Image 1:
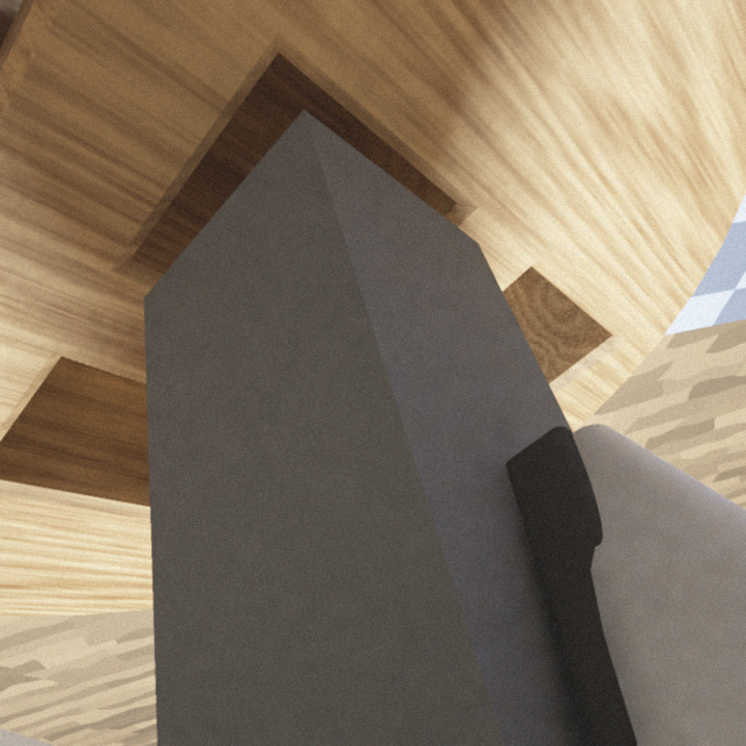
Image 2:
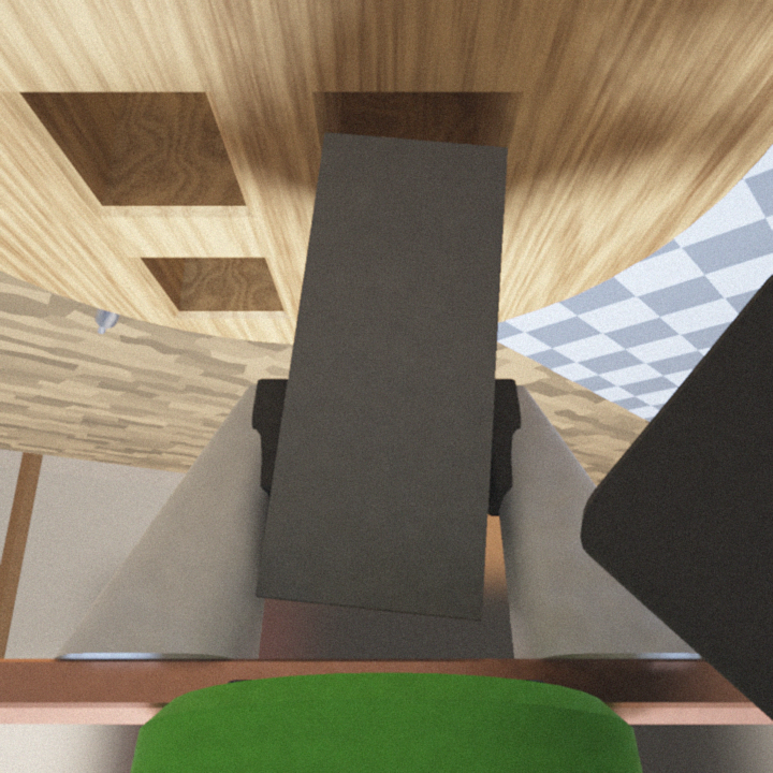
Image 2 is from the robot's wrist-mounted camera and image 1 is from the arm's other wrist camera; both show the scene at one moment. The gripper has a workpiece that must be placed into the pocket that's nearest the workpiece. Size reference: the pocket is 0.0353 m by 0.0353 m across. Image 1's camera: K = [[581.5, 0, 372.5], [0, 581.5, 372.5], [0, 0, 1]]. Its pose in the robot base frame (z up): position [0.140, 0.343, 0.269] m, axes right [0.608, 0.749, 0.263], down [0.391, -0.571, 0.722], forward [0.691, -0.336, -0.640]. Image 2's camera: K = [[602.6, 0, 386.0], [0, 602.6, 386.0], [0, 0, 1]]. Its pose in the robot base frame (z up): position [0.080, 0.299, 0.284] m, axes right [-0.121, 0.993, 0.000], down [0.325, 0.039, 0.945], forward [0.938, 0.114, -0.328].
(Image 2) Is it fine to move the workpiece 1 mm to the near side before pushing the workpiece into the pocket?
Not yet. Tilt the workpiece's rear end 6 degrees right and 3 degrees to the near side, pivoting on its tip. Then make that move, and push it straight in.
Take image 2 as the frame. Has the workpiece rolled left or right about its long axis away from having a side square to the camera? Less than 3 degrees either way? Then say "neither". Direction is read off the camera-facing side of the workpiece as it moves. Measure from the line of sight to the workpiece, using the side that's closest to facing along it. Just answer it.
neither
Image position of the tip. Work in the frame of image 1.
(317, 267)
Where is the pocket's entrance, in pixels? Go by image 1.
(303, 237)
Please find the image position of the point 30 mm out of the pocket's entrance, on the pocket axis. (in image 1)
(352, 386)
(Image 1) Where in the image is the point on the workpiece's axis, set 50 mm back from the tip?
(415, 632)
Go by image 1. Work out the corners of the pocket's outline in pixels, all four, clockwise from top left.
(281, 58), (461, 209), (318, 352), (130, 267)
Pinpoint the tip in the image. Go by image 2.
(412, 191)
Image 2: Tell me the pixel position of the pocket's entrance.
(413, 163)
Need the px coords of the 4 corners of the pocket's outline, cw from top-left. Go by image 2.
(323, 99), (511, 99), (483, 212), (337, 212)
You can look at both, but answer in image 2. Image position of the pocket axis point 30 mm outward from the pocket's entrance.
(415, 287)
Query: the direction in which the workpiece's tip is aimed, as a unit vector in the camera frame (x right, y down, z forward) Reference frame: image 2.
[0.10, -0.96, 0.26]
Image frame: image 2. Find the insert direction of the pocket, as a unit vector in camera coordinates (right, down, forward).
[0.00, -0.94, 0.33]
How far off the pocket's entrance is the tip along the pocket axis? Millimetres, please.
6 mm
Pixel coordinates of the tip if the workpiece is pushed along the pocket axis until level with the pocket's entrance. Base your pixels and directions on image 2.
(412, 167)
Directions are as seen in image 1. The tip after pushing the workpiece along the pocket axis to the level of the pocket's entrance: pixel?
(309, 242)
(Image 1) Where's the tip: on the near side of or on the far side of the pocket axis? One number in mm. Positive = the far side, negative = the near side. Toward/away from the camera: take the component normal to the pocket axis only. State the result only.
1
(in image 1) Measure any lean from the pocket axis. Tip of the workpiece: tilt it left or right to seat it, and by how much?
Left by 3°
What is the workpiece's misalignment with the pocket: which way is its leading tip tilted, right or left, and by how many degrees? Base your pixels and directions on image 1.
Right, 3 degrees
